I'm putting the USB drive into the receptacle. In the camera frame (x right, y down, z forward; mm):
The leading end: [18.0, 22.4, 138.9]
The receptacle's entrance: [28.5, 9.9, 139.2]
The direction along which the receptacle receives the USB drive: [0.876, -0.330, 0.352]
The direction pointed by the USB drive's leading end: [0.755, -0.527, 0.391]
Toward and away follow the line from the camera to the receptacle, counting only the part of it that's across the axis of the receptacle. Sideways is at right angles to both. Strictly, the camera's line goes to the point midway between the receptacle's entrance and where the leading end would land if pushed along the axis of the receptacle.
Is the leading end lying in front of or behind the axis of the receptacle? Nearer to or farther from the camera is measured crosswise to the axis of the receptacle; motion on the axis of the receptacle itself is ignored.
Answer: behind
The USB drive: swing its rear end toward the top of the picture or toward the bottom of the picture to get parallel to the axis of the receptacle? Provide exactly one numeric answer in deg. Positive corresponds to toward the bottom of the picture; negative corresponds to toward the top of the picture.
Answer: -13.5
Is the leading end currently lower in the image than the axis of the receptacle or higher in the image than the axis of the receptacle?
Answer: lower
